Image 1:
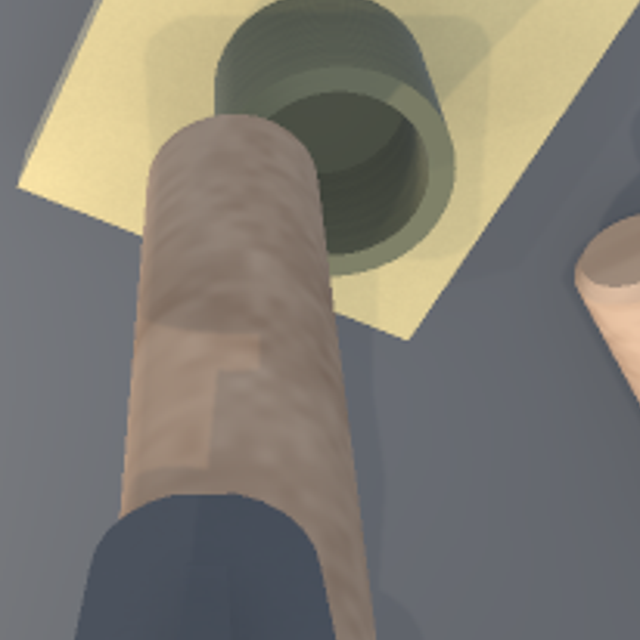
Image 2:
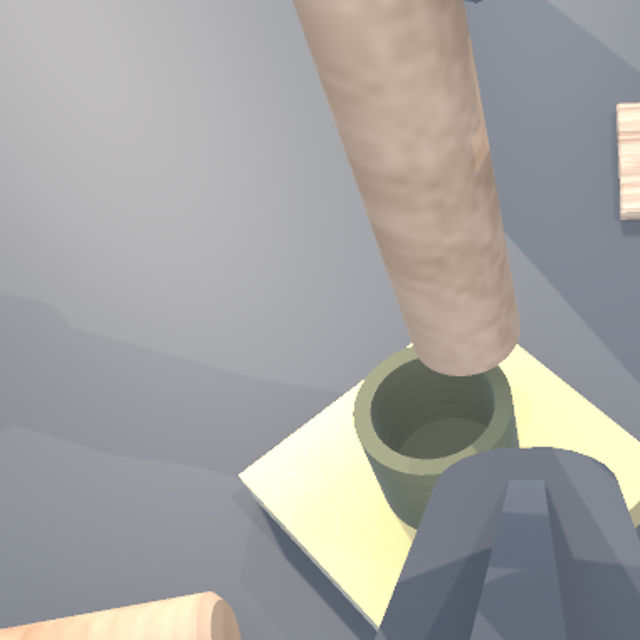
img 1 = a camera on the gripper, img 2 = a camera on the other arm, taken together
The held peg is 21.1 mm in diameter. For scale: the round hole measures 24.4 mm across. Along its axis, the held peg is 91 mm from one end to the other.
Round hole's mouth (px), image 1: (334, 176)
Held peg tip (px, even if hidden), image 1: (232, 179)
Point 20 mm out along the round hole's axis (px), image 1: (348, 260)
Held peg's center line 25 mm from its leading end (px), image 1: (235, 301)
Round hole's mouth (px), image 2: (432, 405)
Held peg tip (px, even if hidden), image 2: (467, 338)
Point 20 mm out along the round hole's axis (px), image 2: (413, 339)
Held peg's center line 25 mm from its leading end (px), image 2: (442, 242)
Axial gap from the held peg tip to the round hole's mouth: 6 mm
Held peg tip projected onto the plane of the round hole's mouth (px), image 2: (471, 356)
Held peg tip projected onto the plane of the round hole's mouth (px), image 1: (231, 158)
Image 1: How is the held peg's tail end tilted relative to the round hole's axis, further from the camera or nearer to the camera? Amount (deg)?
2.4 degrees further
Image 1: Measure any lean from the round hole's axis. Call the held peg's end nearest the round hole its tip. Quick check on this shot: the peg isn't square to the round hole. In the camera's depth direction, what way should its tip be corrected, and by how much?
Away from the camera, 2.4°
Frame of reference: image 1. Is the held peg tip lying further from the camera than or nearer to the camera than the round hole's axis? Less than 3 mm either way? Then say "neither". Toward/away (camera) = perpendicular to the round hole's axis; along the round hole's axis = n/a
Nearer
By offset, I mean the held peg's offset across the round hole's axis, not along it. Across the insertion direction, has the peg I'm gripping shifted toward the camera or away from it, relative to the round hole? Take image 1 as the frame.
It has shifted toward the camera.
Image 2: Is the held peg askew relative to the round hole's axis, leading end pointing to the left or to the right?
Right
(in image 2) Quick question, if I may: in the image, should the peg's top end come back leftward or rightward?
It should come back 1.9° rightward.
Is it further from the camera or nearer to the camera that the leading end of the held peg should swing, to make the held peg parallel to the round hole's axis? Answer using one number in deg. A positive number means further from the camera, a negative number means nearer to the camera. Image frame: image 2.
1.5
